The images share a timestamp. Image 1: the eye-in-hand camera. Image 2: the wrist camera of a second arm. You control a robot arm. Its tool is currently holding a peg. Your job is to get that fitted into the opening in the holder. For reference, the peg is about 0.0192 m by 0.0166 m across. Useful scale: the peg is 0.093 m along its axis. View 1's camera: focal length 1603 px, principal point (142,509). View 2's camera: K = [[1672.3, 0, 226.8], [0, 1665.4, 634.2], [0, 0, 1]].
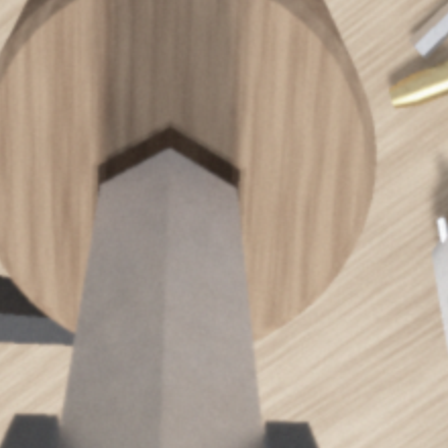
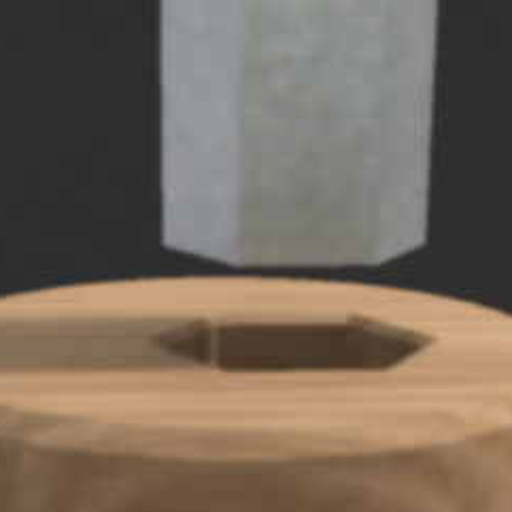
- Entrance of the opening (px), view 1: (167,208)
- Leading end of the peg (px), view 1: (167,225)
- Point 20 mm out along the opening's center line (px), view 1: (166,258)
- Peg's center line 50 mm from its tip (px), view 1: (162,380)
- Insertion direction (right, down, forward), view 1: [0.02, -0.45, 0.89]
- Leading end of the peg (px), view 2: (294,244)
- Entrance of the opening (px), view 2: (292,340)
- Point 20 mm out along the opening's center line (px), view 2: (298,59)
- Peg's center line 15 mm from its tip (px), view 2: (299,27)
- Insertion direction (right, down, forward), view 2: [0.00, 0.92, 0.39]
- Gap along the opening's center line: 7 mm
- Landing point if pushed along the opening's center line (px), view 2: (292,340)
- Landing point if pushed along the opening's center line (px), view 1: (167,208)
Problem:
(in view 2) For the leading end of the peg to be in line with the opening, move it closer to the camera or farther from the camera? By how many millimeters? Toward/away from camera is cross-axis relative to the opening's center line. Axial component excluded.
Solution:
0 mm
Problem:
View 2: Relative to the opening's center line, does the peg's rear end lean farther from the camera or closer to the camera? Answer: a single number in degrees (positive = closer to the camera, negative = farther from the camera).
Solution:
0
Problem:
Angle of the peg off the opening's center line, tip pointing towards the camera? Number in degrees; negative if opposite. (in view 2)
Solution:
0
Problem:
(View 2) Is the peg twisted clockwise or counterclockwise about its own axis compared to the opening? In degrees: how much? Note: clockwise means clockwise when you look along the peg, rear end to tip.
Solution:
0°
